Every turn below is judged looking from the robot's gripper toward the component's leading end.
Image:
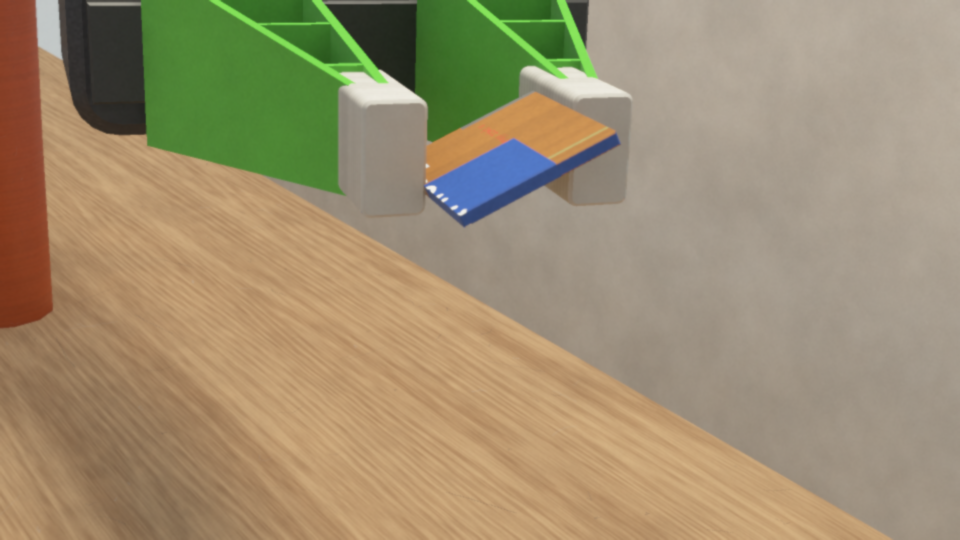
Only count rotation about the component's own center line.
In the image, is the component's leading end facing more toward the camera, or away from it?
Toward
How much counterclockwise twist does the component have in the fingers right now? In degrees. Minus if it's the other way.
-25
